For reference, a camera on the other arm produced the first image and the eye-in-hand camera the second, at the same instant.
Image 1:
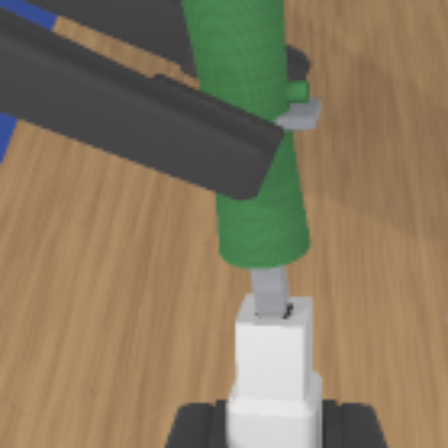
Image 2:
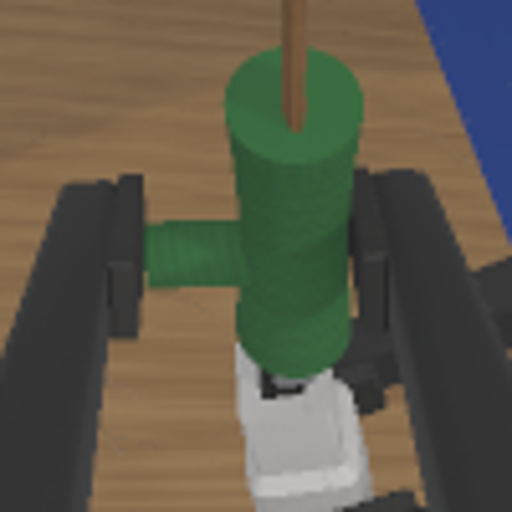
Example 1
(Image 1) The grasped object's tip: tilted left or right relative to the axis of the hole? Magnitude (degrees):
Right, 6°
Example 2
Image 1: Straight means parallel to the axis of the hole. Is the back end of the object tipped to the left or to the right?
left
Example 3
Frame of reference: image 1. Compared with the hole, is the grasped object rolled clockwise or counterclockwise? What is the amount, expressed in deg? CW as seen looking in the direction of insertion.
Unclear from this view: somewhere between 7° clockwise and 24° counterclockwise. I'd look again from closer, or from another side.
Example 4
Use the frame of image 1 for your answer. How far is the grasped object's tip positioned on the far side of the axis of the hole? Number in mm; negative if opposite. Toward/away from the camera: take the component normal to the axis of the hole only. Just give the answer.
-1.4
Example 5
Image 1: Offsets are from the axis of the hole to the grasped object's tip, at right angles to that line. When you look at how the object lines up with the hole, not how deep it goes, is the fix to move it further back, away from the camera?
Yes
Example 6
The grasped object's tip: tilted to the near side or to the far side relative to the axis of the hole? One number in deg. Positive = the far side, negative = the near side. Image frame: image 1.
8
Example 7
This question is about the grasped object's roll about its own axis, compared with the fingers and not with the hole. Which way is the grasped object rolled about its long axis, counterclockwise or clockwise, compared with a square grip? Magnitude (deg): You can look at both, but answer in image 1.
Can't tell exactly from this view: probably between 19° clockwise and 13° counterclockwise. I'd look again from closer, or from another side.
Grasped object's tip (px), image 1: [273, 310]
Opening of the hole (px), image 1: [274, 309]
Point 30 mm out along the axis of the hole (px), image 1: [272, 99]
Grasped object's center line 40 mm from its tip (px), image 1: [237, 30]
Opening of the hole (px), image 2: [281, 375]
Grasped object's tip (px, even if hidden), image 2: [293, 370]
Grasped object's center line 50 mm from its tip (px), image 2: [293, 80]
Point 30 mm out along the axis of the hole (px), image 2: [229, 204]
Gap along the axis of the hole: 0.5 mm
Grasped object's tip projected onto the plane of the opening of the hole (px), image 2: [294, 373]
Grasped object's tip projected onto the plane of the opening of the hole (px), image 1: [273, 314]
